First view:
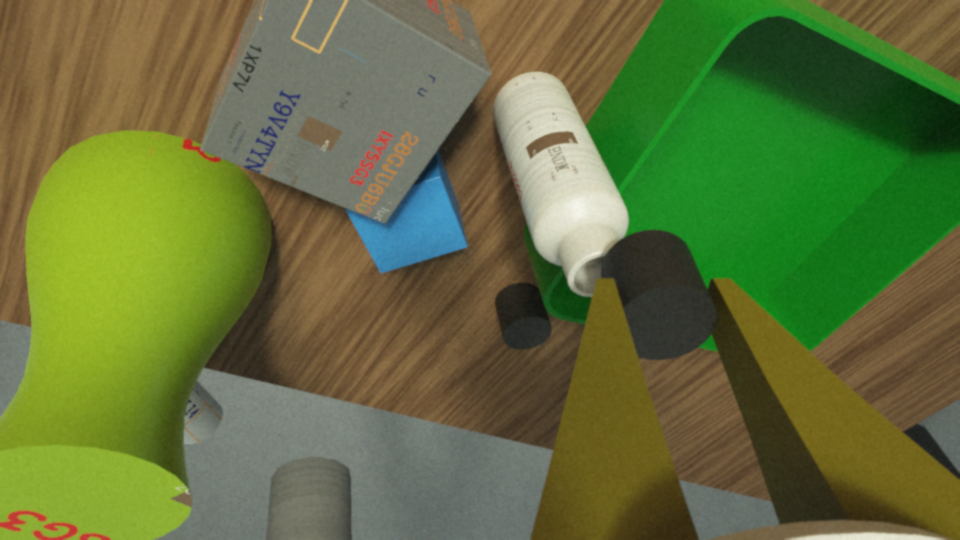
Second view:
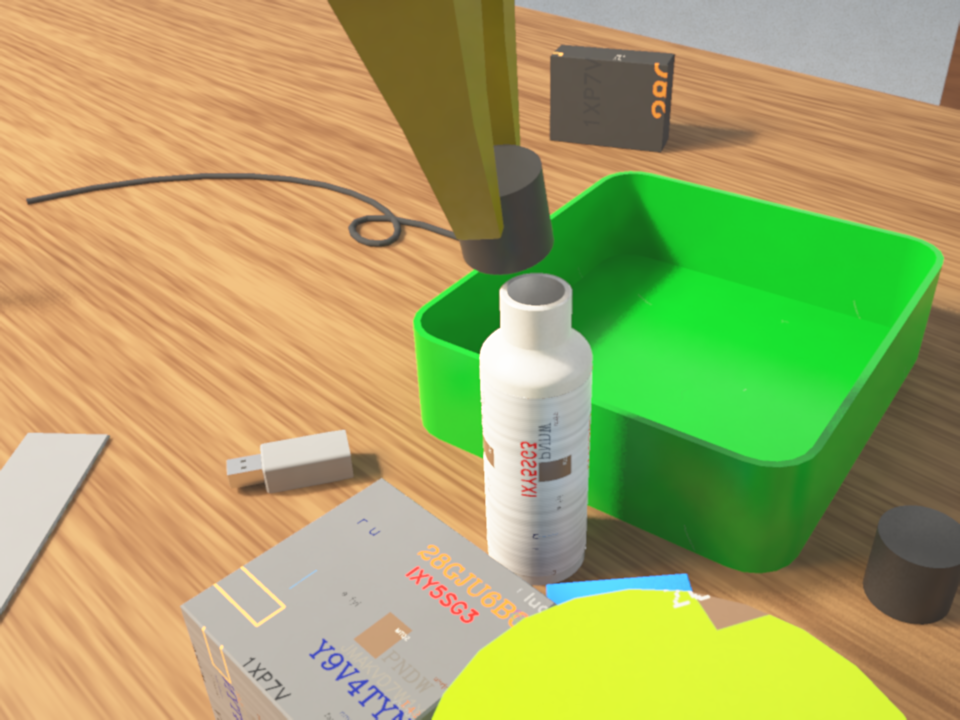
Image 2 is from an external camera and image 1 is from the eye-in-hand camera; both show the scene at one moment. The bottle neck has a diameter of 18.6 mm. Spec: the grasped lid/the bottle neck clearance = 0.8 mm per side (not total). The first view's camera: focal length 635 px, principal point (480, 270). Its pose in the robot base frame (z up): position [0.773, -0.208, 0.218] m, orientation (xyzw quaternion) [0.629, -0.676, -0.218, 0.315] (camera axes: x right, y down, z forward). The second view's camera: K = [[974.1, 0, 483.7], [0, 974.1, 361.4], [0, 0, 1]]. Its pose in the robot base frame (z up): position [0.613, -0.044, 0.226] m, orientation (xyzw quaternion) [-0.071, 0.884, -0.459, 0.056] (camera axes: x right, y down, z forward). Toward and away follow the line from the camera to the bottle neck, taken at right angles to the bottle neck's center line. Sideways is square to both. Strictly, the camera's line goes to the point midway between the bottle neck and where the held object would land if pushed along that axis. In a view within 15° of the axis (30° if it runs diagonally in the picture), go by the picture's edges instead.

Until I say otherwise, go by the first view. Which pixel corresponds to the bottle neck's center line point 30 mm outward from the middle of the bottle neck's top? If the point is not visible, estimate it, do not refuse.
(633, 357)

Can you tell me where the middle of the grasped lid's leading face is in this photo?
(645, 266)

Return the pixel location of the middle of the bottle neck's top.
(599, 275)

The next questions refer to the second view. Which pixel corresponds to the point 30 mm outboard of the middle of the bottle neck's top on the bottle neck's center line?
(535, 184)

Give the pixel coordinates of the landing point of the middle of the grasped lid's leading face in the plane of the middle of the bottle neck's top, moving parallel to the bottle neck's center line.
(508, 269)

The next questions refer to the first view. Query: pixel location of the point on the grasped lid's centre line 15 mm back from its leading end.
(657, 302)

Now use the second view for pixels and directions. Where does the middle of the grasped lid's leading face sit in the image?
(508, 246)

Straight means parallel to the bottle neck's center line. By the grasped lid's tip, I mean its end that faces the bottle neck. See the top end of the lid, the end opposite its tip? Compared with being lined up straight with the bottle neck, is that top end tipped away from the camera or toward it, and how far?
Toward the camera, 8 degrees.

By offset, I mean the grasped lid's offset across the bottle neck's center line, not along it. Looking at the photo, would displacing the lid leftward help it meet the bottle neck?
No

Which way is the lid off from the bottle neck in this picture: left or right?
left

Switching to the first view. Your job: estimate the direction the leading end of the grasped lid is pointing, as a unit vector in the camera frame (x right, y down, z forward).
[0.00, -0.61, 0.79]

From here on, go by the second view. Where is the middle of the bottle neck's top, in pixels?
(535, 290)

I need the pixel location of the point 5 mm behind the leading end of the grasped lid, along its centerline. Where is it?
(504, 231)

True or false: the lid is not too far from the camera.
False

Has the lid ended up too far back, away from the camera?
Yes

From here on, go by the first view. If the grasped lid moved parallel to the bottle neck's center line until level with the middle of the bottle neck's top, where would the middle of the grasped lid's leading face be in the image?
(637, 249)

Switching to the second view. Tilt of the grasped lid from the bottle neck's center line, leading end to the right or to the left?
Right

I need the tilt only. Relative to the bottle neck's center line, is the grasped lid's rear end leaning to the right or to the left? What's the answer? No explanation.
Left
